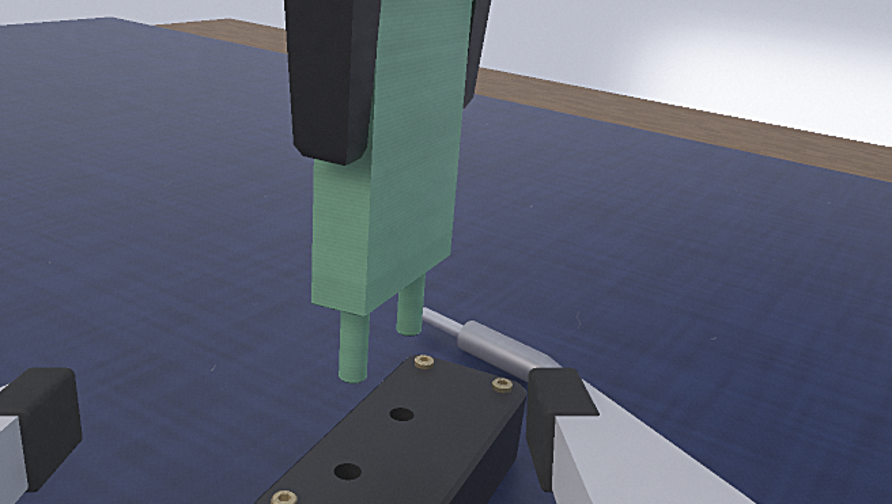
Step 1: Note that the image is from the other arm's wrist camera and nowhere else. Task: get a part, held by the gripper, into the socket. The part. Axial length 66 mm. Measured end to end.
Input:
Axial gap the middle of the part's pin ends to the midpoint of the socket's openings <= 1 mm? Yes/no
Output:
no
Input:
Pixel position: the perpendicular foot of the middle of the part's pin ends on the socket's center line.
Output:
(382, 354)
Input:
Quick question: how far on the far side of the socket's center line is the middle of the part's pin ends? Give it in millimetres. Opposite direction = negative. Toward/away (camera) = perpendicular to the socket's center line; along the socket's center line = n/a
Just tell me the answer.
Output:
0.1
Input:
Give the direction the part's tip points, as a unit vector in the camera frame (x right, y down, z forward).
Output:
[-0.06, 0.91, 0.41]
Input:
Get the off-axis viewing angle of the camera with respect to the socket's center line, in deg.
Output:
56
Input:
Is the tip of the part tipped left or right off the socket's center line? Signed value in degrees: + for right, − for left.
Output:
1
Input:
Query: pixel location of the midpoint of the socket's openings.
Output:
(376, 441)
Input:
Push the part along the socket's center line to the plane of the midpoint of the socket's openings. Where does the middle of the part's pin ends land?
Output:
(376, 441)
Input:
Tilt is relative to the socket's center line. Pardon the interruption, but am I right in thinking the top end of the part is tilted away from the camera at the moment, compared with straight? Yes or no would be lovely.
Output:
Yes
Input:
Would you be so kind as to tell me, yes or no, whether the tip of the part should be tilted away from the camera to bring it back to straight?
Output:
Yes
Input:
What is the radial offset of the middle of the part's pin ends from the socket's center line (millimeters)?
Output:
0.1
